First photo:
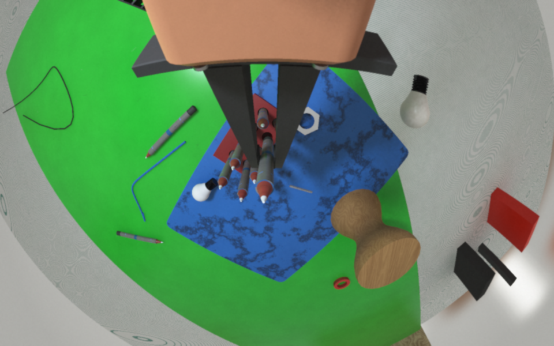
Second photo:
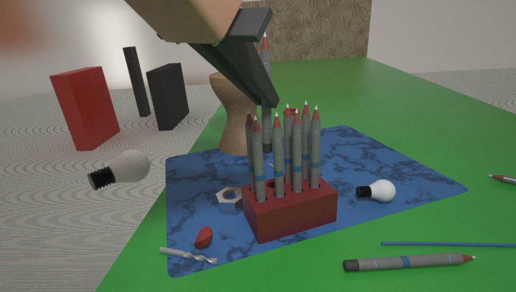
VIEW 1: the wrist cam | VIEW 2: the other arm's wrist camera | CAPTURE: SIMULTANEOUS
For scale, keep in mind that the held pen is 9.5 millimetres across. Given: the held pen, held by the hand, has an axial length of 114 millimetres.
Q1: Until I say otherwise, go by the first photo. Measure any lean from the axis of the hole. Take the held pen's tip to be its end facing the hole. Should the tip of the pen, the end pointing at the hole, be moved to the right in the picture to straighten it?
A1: No
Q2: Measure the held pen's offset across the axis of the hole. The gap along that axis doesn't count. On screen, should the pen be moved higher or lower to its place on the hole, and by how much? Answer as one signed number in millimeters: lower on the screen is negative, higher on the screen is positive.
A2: -6.0 mm
